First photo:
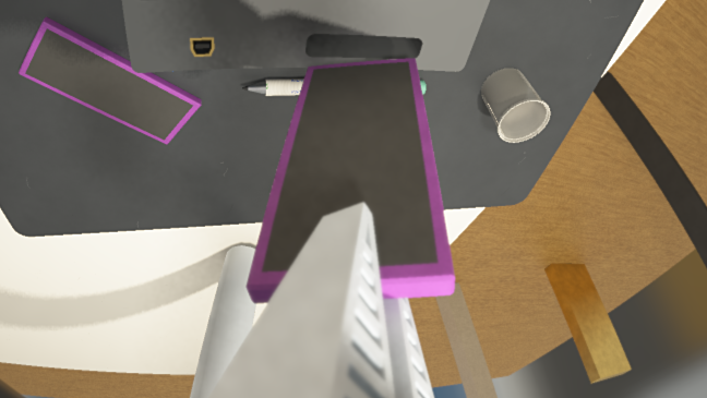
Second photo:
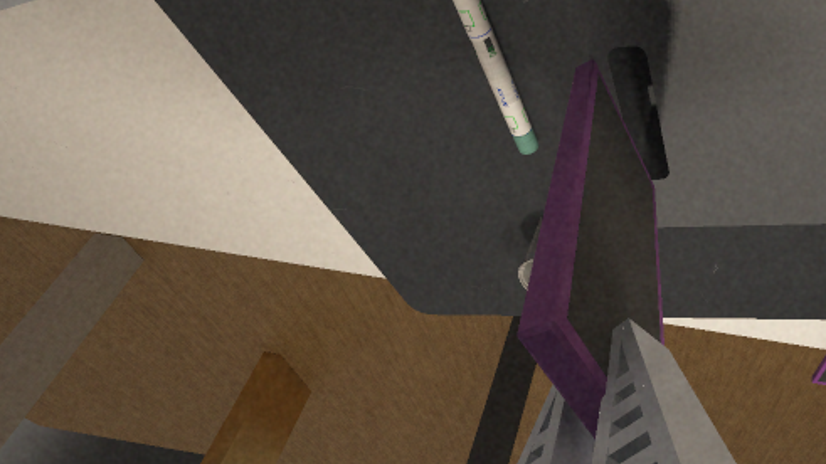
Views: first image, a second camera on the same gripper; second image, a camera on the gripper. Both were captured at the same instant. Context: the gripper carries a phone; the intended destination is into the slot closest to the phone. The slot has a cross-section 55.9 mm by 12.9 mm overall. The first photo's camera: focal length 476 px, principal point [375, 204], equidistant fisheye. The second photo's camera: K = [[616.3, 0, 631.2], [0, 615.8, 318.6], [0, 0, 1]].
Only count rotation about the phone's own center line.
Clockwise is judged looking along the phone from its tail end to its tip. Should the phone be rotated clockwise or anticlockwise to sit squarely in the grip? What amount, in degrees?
Anticlockwise, 20.0 degrees
